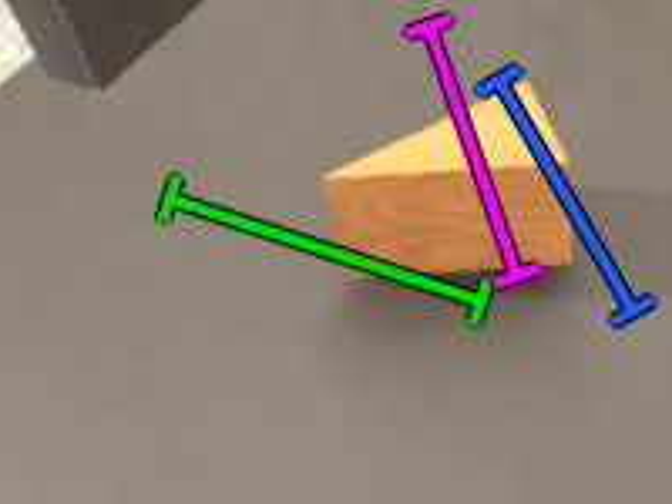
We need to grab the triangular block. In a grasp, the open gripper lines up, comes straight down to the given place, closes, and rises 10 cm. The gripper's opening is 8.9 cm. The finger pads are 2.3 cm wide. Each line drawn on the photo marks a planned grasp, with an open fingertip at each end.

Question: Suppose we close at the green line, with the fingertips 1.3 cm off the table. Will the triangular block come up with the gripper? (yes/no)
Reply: no
